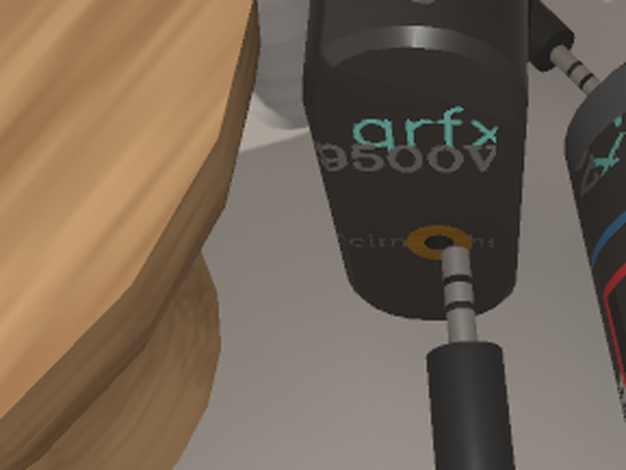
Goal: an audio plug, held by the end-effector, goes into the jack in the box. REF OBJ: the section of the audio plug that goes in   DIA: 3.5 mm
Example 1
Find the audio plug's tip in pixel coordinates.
[454, 249]

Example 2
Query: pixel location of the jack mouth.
[439, 242]

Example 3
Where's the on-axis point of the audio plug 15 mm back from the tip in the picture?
[465, 362]

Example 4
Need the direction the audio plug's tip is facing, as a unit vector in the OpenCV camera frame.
[-0.09, -0.95, 0.30]

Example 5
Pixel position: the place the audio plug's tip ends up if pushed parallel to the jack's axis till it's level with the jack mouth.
[454, 236]

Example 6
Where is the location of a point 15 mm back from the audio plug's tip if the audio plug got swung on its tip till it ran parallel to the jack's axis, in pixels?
[452, 358]

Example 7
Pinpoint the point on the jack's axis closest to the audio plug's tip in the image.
[438, 255]

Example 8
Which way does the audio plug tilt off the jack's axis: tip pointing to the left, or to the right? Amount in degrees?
6° left

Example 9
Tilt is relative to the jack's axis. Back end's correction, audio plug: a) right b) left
b

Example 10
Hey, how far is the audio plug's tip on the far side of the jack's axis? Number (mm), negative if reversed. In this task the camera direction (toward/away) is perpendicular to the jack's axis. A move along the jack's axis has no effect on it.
-1.7

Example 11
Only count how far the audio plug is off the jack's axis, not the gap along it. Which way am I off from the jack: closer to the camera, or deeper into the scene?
Closer to the camera.

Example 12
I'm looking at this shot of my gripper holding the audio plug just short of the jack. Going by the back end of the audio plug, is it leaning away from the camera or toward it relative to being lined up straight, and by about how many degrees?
Away from the camera, 5°

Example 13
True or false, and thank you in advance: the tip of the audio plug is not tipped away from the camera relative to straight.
True
